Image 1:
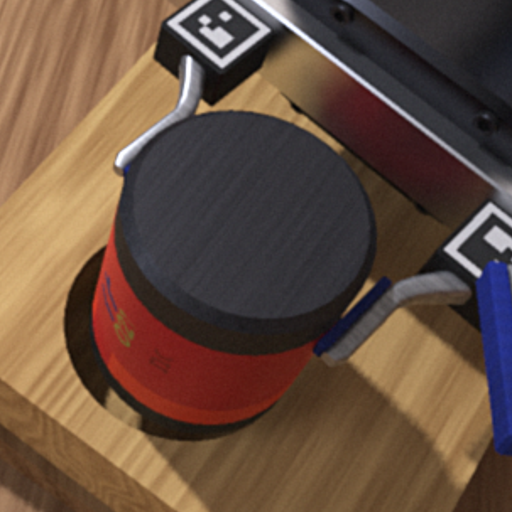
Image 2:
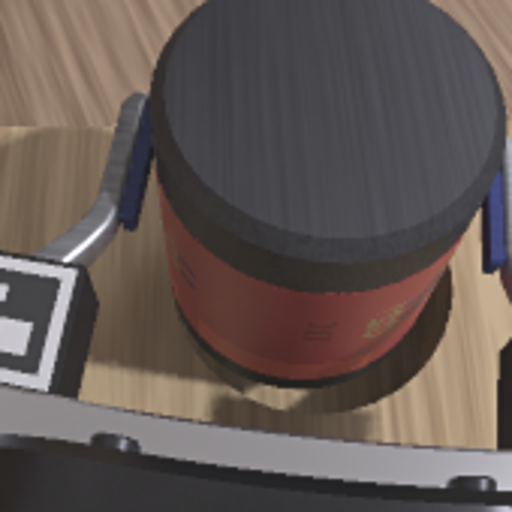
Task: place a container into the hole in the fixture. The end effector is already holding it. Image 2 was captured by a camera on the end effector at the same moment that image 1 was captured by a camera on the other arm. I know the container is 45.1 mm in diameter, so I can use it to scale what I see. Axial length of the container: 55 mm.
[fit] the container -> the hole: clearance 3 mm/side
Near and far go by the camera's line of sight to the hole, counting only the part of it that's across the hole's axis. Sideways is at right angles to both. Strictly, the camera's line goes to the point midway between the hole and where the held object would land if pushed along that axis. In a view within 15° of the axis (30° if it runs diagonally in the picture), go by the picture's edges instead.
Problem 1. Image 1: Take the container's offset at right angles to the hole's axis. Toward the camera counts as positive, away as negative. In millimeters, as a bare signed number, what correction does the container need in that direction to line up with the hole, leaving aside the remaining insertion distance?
-1.2
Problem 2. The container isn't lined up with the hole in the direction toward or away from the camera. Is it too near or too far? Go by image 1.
Too near
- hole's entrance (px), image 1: (179, 327)
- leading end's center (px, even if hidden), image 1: (192, 336)
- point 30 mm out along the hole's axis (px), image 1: (207, 265)
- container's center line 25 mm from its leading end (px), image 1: (216, 285)
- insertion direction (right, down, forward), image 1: [-0.08, 0.51, 0.85]
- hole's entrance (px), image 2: (314, 277)
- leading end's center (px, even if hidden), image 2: (296, 271)
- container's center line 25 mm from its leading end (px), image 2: (310, 204)
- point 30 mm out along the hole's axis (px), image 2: (335, 195)
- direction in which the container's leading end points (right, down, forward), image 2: [-0.01, 0.60, 0.80]
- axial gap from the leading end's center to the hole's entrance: 1.2 mm
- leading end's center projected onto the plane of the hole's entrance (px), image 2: (296, 274)
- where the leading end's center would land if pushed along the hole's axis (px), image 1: (191, 338)
